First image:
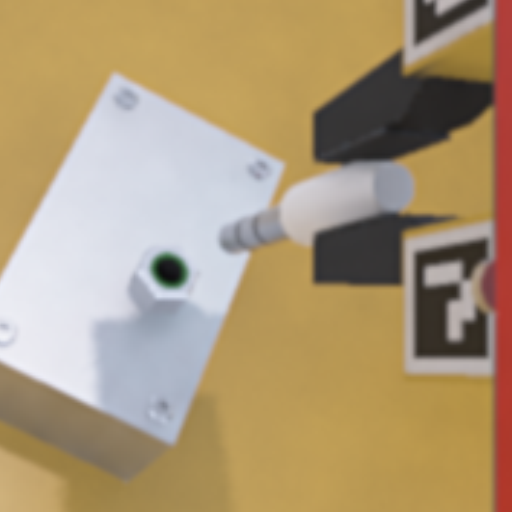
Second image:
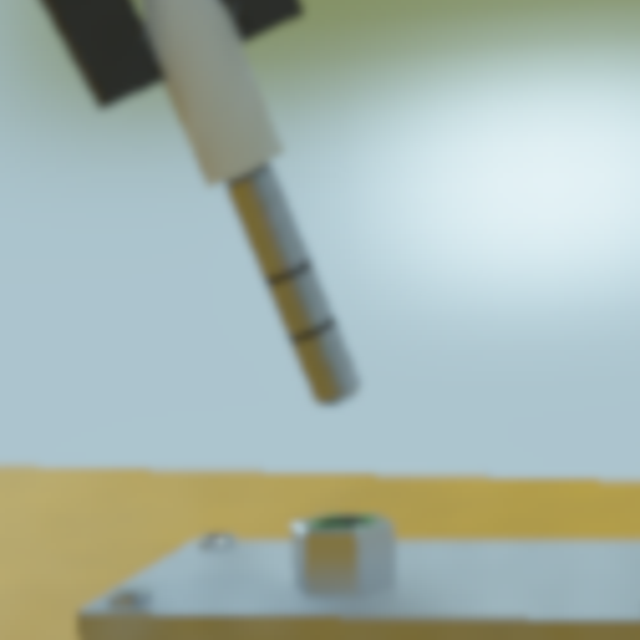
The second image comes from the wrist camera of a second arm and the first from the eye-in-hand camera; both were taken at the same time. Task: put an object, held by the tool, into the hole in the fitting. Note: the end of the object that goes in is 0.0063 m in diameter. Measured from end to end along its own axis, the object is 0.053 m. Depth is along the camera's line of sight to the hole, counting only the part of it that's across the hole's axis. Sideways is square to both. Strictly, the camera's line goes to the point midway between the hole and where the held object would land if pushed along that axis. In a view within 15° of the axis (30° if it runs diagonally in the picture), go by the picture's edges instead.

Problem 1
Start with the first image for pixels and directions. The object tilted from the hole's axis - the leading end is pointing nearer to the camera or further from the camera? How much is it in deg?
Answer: 15 degrees further

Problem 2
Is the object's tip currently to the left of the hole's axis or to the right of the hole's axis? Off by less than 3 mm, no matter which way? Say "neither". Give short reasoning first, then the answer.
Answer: Leading end at [231, 239], hole at [169, 270]
Gap along the axis ≈ 16.6 mm
Pushed straight in, it lands at [202, 276]
Its miss has a component of 29.4 px to the right
Scale that way ≈ 4.72 px/mm
Offset = 29.4 / 4.72 = 6.2 mm
So: right

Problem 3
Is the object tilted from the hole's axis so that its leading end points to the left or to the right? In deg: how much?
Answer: 14 degrees left

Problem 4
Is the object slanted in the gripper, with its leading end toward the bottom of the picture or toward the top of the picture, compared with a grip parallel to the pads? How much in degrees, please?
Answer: 0 degrees
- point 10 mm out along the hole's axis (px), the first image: [184, 248]
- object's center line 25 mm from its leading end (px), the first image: [292, 219]
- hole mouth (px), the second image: [342, 521]
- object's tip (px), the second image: [341, 399]
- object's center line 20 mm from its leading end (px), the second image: [278, 247]
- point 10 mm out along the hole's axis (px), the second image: [338, 444]
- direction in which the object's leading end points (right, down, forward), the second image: [0.40, 0.85, 0.34]
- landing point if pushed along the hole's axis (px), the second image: [347, 531]

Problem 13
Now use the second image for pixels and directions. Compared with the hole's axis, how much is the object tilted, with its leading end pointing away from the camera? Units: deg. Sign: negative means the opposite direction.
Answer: 6

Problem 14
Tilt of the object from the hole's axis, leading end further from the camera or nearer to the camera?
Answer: further

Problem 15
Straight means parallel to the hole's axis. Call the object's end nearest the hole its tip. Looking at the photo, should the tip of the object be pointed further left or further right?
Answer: It should be pointed further left.

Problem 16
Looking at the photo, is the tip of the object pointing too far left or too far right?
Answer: It's pointing too far right.
